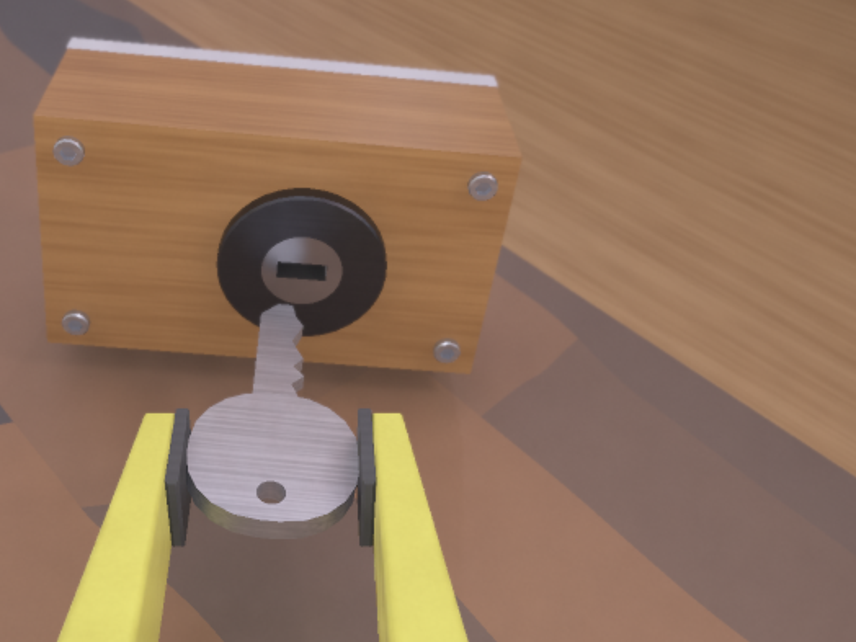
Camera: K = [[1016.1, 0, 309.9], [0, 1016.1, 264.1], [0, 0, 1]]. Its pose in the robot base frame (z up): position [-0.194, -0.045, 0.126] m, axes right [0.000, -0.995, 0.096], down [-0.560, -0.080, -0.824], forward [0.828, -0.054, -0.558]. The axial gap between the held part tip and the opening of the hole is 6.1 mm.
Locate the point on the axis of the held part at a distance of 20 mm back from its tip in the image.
(278, 392)
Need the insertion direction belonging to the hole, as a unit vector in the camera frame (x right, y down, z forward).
[0.00, -0.56, 0.83]
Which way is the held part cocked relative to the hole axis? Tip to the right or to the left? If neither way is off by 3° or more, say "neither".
neither
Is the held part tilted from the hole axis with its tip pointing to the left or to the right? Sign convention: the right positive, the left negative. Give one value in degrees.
2
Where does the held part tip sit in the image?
(285, 310)
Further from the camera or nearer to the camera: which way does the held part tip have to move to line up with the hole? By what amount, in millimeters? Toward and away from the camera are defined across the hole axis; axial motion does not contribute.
Nearer, 3.8 mm
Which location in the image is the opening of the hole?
(301, 271)
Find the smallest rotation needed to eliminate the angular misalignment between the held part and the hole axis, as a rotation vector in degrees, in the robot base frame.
[0, 2, 1]
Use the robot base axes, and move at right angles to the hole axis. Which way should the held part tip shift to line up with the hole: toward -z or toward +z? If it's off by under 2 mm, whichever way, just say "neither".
+z
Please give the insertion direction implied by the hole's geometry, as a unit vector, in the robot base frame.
[1.00, 0.00, 0.00]
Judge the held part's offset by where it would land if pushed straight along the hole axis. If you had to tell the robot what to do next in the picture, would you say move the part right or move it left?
I'd say move it right.
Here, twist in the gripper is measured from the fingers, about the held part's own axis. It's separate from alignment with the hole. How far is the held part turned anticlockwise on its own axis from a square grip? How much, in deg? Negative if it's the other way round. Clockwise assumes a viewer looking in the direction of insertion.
-6
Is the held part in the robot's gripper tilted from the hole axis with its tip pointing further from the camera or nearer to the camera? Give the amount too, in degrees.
Nearer, 1°
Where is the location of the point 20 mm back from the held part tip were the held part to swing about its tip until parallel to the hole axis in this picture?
(282, 390)
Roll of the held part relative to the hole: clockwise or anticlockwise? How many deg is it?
Clockwise, 1°
